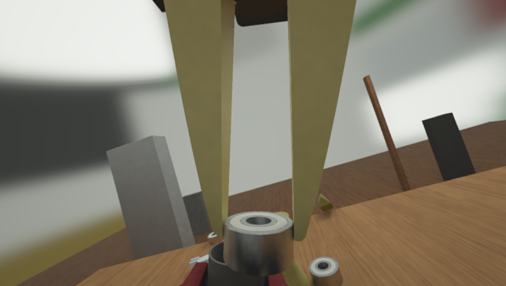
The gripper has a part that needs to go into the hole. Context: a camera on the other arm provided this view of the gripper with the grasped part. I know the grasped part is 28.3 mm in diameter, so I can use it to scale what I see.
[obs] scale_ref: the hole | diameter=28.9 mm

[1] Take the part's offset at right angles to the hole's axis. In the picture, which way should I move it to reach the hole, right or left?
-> left
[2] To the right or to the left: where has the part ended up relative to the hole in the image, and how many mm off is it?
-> To the right, 10 mm
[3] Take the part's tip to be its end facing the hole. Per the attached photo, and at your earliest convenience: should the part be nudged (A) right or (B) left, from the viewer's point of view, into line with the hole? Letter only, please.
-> B
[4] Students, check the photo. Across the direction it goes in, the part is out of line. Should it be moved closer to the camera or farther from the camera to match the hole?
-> Farther
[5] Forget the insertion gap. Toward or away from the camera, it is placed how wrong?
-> Too much toward the camera
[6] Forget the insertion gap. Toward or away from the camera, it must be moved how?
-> Away from the camera
